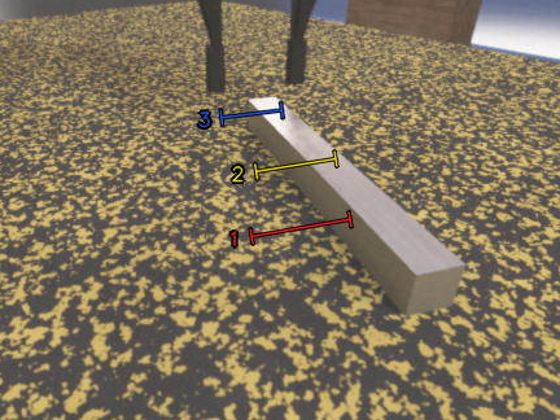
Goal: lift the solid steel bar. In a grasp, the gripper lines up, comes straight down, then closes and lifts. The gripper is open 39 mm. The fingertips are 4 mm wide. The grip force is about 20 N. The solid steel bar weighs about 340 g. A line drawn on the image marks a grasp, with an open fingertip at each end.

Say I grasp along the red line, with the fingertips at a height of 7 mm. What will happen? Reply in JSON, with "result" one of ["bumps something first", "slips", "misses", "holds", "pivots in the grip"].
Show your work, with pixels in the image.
Open fingertips: (251, 236) and (350, 219)
Way in: a finger hits the solid steel bar at (380, 198).
Answer: {"result": "bumps something first"}
